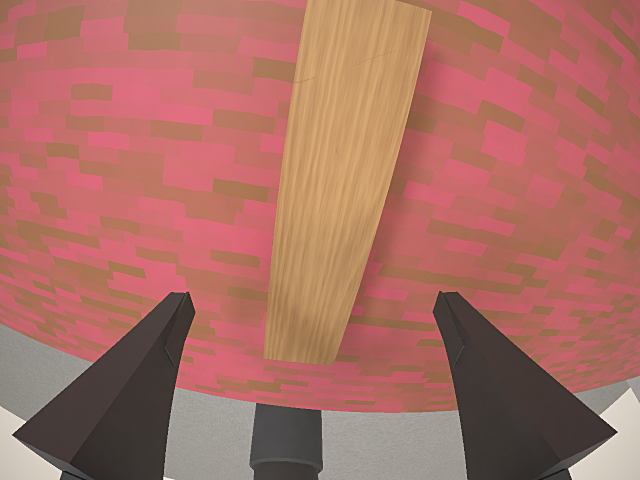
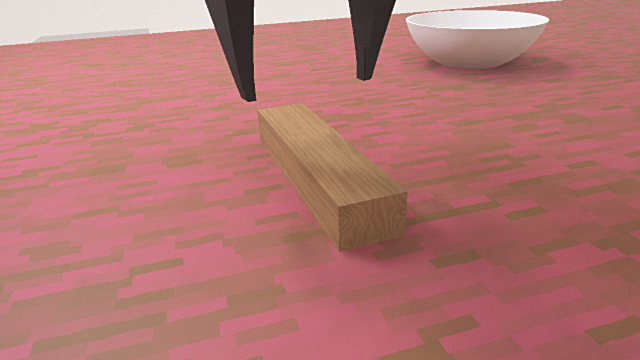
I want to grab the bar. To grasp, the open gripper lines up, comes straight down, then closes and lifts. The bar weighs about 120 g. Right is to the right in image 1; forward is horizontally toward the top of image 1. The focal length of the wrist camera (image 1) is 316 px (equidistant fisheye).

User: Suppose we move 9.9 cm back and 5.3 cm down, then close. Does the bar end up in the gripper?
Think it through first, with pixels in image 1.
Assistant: Open fingertips: (256, 356) and (375, 355)
Their height above the table: 1.2 cm
Way in: clear.
Between the pads: nothing. They close 0.8 cm to the side of it.
Answer: No

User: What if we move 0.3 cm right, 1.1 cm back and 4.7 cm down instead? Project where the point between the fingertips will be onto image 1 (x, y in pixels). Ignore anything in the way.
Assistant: (321, 247)

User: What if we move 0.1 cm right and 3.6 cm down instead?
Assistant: (317, 240)

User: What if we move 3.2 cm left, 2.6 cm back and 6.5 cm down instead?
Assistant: (252, 253)

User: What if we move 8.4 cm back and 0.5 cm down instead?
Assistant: (316, 414)
